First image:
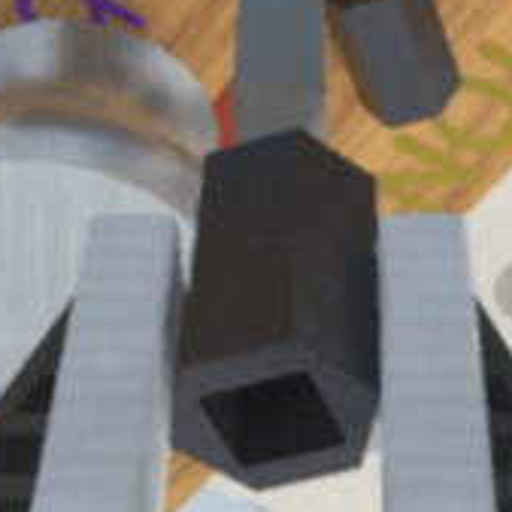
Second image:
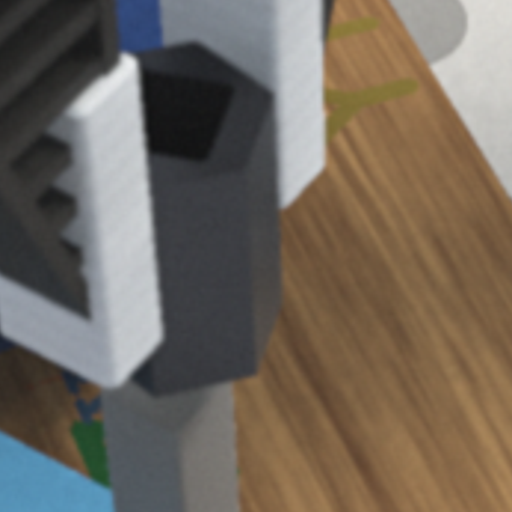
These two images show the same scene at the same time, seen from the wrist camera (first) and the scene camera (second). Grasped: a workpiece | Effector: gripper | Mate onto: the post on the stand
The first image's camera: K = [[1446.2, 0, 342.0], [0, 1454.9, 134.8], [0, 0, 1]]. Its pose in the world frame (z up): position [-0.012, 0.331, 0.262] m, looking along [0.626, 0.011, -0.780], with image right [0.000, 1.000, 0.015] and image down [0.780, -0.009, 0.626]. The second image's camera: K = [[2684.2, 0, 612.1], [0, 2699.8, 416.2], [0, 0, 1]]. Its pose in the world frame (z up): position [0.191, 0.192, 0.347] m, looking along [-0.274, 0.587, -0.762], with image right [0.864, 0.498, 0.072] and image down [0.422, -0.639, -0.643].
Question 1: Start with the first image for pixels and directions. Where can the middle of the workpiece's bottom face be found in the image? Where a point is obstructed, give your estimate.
[283, 200]

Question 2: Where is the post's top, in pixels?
[279, 122]

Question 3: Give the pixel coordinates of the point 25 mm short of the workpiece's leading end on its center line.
[274, 397]

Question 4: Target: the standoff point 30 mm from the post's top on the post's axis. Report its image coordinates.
[272, 339]

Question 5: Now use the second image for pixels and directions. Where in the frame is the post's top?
[166, 382]

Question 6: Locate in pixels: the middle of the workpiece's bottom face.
[184, 324]

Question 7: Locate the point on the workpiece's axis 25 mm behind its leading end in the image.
[168, 135]

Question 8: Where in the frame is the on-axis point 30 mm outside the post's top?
[148, 161]

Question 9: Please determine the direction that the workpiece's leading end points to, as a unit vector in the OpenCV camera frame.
[-0.07, 0.63, 0.77]

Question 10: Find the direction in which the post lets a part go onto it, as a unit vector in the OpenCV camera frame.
[-0.07, 0.64, 0.76]

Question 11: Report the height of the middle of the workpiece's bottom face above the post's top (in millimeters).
9.4 mm

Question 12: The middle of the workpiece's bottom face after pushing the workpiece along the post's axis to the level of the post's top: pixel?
[189, 388]

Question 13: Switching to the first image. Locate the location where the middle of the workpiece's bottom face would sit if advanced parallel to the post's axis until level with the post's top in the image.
[285, 140]

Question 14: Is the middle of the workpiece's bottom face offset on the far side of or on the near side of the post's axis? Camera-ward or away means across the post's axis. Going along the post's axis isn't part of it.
Far side

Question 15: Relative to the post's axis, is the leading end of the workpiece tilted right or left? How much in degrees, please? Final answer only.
Right, 1 deg

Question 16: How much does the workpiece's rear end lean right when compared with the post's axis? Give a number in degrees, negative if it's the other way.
-1

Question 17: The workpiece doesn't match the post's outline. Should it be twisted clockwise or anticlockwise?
clockwise

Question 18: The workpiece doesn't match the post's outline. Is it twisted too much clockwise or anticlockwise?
anticlockwise

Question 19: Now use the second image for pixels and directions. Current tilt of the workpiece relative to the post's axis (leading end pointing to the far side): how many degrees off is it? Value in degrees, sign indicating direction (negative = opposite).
+1

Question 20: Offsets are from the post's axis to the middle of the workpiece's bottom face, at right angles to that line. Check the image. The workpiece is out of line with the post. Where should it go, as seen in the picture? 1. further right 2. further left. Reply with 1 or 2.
2

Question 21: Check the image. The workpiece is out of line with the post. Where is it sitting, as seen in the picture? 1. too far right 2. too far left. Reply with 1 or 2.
1
